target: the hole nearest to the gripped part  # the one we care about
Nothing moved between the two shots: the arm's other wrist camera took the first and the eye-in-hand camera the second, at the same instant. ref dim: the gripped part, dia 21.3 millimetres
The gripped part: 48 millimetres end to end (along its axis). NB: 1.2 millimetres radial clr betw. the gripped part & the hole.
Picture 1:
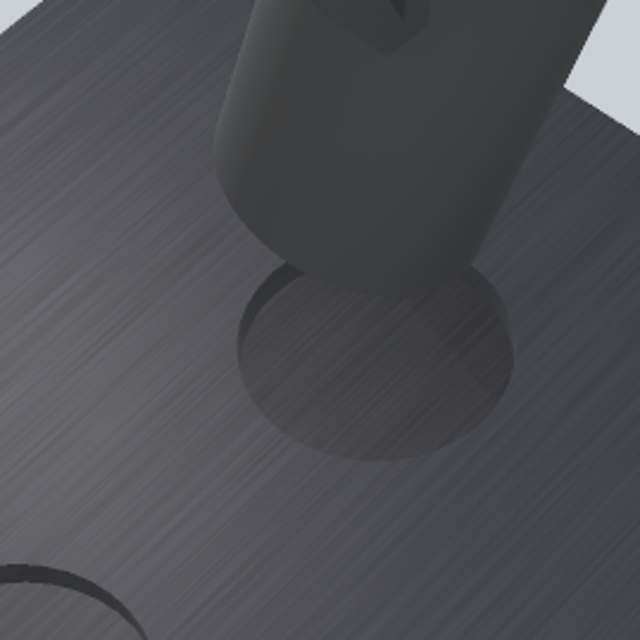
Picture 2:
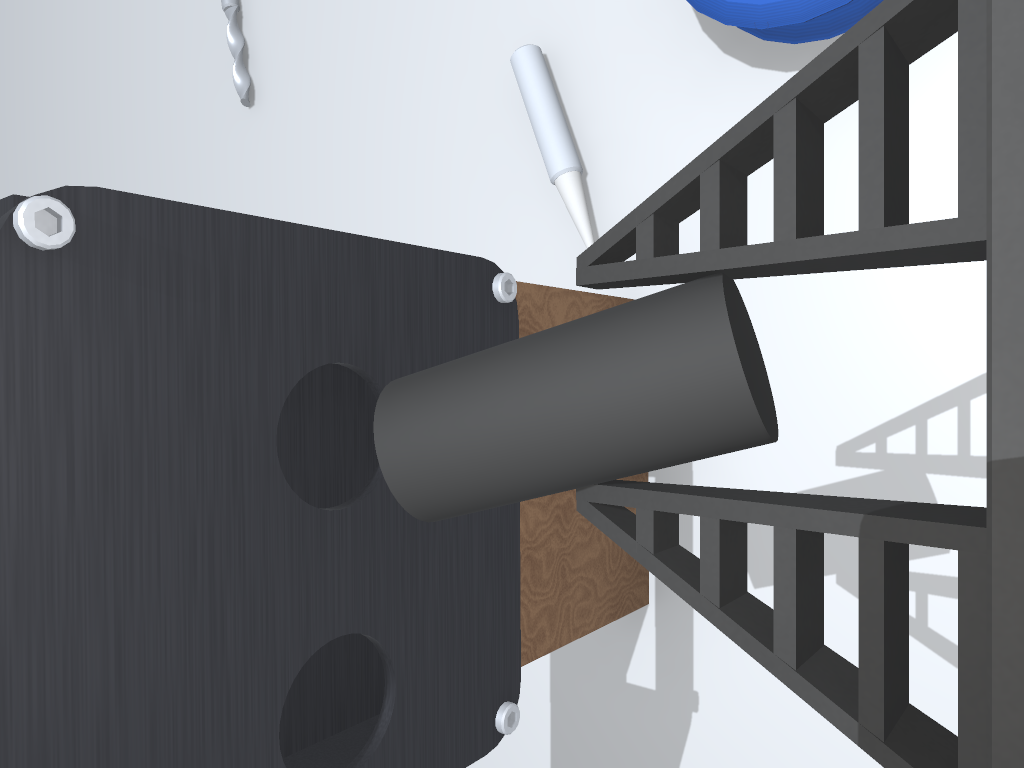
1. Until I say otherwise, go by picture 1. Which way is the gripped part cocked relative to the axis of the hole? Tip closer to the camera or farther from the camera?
closer

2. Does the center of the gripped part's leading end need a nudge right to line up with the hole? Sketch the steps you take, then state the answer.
Tip at (352, 183), hole at (376, 344)
Gap along the axis ≈ 18.8 mm
Pushed straight in, it lands at (361, 347)
Its miss has a component of 14.8 px left
Scale that way ≈ 11.82 px/mm
Offset = 14.8 / 11.82 = 1.3 mm
Answer: yes

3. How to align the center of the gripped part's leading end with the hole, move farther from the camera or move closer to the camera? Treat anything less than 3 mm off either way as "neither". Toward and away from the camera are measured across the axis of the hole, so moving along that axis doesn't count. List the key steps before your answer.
Picture 1: tip at (352, 183), hole at (376, 344)
Picture 2: tip at (419, 448), hole at (339, 436)
Let g be the gap along the axis, d the offset away from picture 1's camera, and s the offset to the right in picture 1
s ≈ -1.2 mm
In picture 1 it looks 11.6 mm out along the axis: 0.63 g + 0.78 d = 11.6
In picture 2 it looks 11.4 mm out along the axis: 0.63 g - 0.59 d + 0.5 s = 11.4
Solving: g = 18.8 mm, d = -0.3 mm
Answer: neither
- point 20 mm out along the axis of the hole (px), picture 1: (368, 169)
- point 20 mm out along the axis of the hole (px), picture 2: (429, 442)
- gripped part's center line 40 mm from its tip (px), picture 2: (686, 373)
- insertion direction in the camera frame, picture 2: [-0.79, 0.00, 0.62]
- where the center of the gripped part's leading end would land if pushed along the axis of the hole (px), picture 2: (335, 442)
